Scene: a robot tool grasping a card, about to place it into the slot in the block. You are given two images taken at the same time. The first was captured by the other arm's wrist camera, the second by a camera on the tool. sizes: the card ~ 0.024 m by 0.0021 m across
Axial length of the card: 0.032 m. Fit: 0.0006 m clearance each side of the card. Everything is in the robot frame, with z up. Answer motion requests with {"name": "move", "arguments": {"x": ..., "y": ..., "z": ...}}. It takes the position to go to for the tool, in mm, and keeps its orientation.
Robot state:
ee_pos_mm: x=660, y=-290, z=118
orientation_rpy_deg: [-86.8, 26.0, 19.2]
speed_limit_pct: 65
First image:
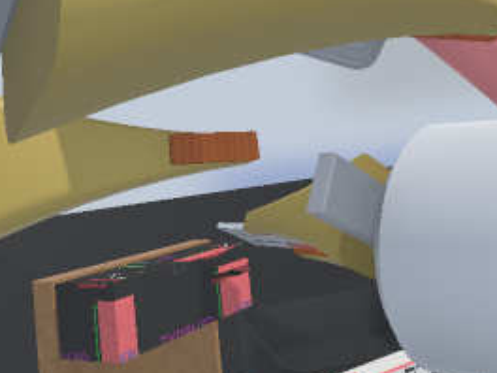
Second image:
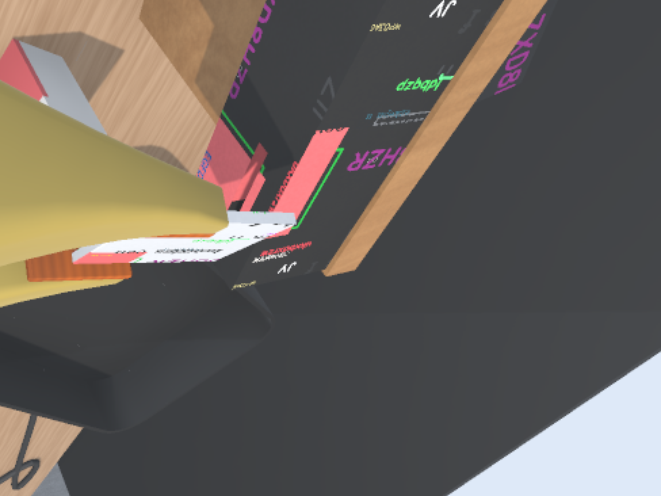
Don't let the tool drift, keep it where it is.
{"name": "move", "arguments": {"x": 660, "y": -290, "z": 118}}
